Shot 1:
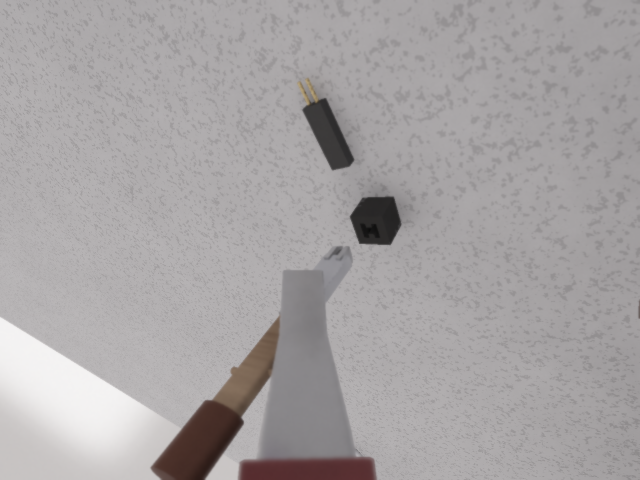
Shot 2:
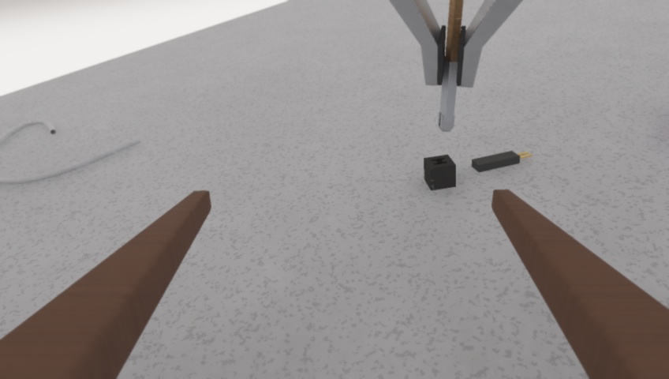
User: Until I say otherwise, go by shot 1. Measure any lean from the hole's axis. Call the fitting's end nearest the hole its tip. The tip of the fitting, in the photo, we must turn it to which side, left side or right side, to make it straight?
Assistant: left
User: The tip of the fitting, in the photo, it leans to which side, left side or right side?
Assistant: right
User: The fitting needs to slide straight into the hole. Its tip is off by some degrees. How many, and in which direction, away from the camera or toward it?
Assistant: 4 degrees, away from the camera.
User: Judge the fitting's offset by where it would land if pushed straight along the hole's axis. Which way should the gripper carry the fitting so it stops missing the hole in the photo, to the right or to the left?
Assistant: It should carry it to the right.
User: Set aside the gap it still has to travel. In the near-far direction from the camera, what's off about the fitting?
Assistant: It's too near the camera.
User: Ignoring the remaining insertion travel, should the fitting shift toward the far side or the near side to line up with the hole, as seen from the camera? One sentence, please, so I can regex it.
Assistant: It should shift toward the far side.
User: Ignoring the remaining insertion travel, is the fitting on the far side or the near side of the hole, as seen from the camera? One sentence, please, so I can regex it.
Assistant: It is on the near side.
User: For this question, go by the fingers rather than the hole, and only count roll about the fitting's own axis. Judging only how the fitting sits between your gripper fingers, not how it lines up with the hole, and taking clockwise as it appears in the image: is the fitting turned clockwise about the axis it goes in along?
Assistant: No
